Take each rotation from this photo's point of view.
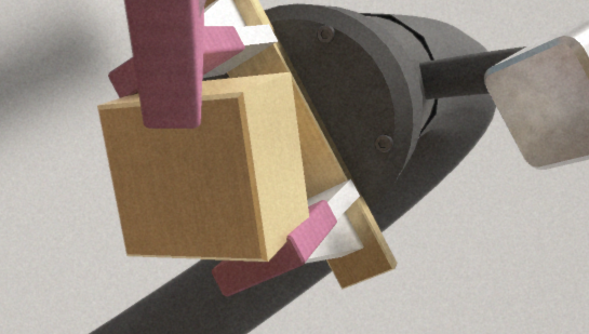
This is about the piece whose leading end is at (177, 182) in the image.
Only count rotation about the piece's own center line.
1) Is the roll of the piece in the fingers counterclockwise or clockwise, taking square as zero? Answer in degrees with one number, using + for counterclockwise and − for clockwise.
-23
